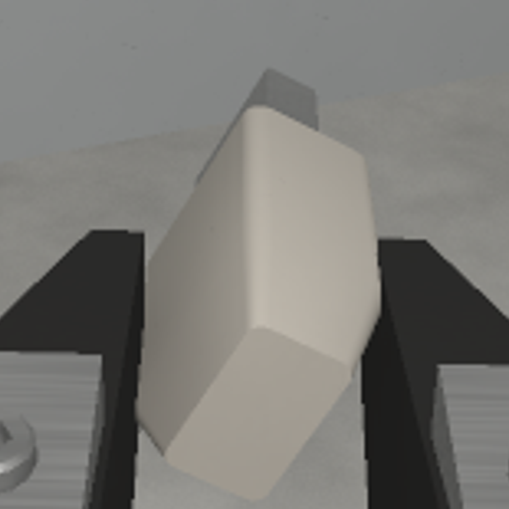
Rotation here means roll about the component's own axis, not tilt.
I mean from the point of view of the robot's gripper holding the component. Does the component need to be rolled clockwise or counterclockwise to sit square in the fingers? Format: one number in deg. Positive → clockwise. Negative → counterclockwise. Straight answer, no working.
-27
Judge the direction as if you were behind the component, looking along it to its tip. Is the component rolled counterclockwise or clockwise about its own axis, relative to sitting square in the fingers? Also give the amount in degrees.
Clockwise, 27°
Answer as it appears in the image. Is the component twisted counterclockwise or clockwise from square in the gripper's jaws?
Clockwise
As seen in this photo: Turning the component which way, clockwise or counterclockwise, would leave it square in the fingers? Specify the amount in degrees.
Counterclockwise, 27°
